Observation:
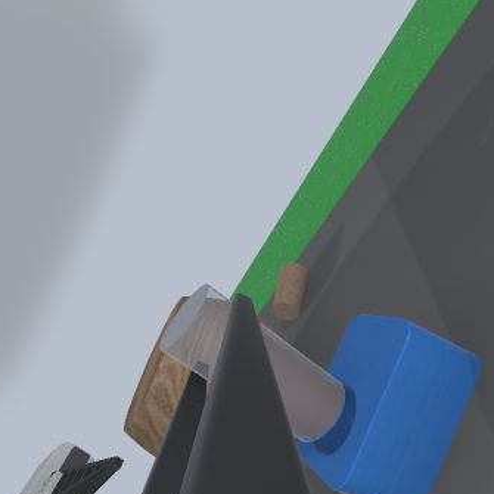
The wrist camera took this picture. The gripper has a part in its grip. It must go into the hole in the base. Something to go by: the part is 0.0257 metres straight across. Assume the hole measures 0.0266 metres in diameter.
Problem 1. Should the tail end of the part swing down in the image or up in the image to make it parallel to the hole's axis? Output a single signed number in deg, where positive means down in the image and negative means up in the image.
10

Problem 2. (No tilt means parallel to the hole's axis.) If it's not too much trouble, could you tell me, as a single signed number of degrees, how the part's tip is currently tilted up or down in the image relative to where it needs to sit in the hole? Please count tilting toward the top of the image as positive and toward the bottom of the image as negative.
-10°

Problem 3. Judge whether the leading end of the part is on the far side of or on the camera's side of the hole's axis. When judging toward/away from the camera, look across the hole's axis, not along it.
Far side

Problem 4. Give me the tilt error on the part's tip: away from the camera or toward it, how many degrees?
Away from the camera, 7°

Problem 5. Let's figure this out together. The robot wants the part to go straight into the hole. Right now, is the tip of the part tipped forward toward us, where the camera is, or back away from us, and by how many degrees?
Back away from us, 7 degrees.

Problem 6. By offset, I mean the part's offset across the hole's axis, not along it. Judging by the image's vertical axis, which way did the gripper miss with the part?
Up
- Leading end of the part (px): (320, 411)
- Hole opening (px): (333, 419)
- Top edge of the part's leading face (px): (336, 384)
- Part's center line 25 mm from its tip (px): (270, 376)
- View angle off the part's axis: 57°
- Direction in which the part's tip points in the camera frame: [0.75, 0.56, 0.36]
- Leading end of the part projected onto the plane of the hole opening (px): (326, 413)
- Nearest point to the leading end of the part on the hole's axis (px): (327, 416)
